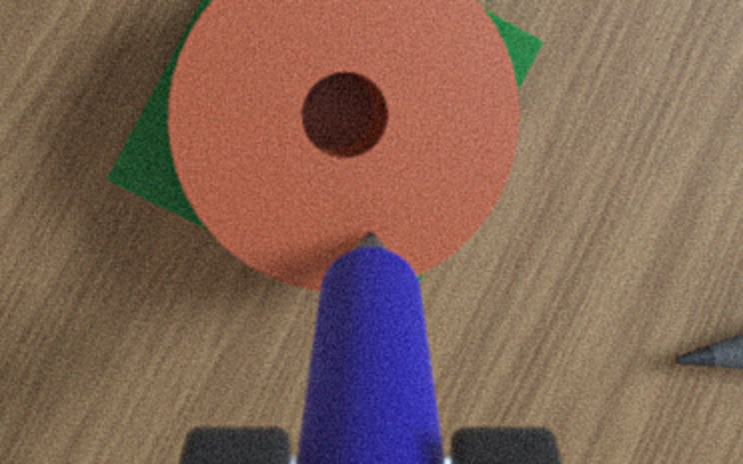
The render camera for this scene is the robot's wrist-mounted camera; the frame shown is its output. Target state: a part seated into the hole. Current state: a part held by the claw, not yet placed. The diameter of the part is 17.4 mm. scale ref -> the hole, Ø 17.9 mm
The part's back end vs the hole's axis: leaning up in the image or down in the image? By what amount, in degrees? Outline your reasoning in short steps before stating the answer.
Leading end at [370, 235]
50 mm back along its center line: [370, 330]
If it were straight, that would be at [413, 290]
The difference has a component of 39.3 px down in the image
At about 6.31 px/mm, that's 39.3 / 6.31 = 6.2 mm
Its back end leans asin(6.2 / 50) = 7° that way, so its leading end points up in the image
=> 7° down

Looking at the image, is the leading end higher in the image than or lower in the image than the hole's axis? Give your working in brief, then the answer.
Leading end at [370, 235], hole at [345, 115]
Gap along the axis ≈ 0.3 mm
Pushed straight in, it lands at [370, 235]
Its miss has a component of 120.6 px down in the image
Scale that way ≈ 4.85 px/mm
Offset = 120.6 / 4.85 = 24.9 mm
=> lower

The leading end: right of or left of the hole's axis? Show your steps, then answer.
Leading end at [370, 235], hole at [345, 115]
Gap along the axis ≈ 0.3 mm
Pushed straight in, it lands at [370, 235]
Its miss has a component of 25.0 px right
Scale that way ≈ 4.84 px/mm
Offset = 25.0 / 4.84 = 5.2 mm
=> right

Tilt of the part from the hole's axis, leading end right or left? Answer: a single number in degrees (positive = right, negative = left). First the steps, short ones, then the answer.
Leading end at [370, 235]
50 mm back along its center line: [370, 330]
If it were straight, that would be at [413, 290]
The difference has a component of 42.3 px left
At about 6.3 px/mm, that's 42.3 / 6.3 = 6.7 mm
Its back end leans asin(6.7 / 50) = 8° that way, so its leading end points right
=> 8

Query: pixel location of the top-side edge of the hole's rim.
[345, 71]

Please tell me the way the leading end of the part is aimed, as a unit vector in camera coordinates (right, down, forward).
[0.00, -0.16, 0.99]

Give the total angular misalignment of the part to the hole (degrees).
11
